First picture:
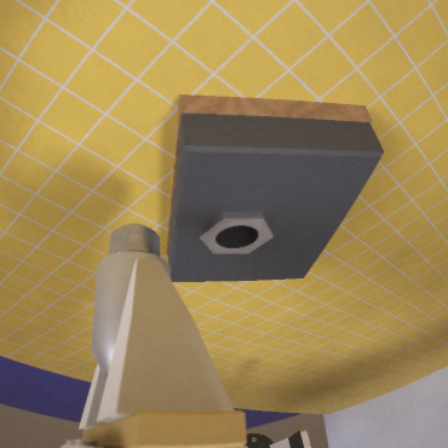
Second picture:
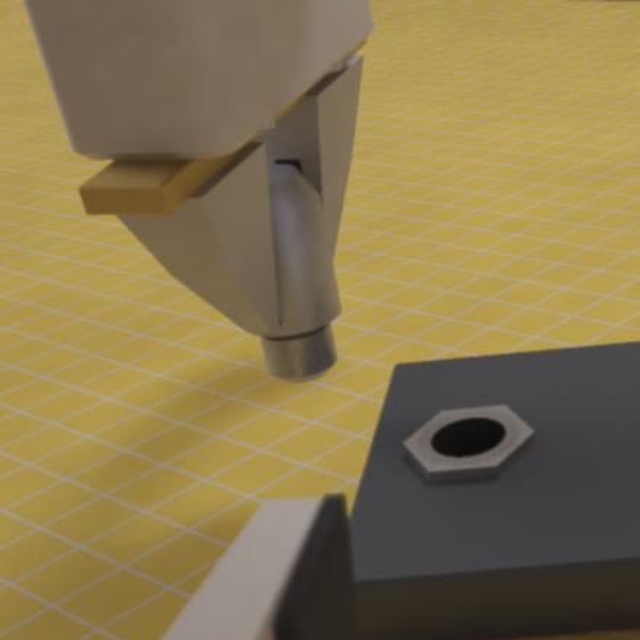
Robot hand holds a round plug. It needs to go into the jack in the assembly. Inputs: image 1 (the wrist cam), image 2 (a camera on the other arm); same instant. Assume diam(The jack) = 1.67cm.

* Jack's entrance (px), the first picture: (237,237)
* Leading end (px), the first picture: (134,233)
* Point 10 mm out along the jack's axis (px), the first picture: (240,260)
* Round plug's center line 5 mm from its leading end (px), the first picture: (134,246)
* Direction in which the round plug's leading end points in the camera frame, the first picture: [-0.04, -0.68, 0.73]
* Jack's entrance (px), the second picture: (468,437)
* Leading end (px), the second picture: (304,372)
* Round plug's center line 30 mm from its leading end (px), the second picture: (278,249)
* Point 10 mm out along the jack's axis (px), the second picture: (461,398)
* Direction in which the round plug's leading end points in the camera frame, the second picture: [0.09, 0.91, 0.41]
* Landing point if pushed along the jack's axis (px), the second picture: (313,410)
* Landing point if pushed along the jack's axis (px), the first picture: (136,208)
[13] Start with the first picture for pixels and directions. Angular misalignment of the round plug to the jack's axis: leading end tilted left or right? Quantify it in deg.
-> Left, 1.0°
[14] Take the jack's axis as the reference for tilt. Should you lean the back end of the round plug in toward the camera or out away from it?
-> away
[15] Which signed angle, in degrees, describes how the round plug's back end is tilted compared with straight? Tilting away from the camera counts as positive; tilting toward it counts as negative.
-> -3.4°
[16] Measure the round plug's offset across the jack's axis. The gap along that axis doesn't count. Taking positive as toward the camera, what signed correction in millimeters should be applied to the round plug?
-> -23 mm
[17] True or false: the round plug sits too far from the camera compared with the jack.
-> False
